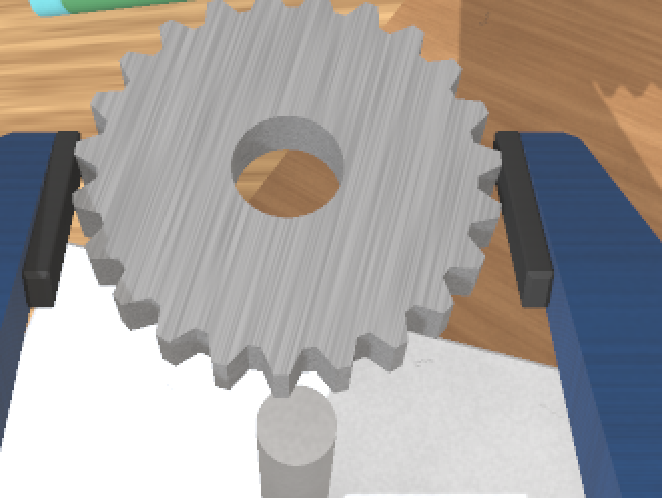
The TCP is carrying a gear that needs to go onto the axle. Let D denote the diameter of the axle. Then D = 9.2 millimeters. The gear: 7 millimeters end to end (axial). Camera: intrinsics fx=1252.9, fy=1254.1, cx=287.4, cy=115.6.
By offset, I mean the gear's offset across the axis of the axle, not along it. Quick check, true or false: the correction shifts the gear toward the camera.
True

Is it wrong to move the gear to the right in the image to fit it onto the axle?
No
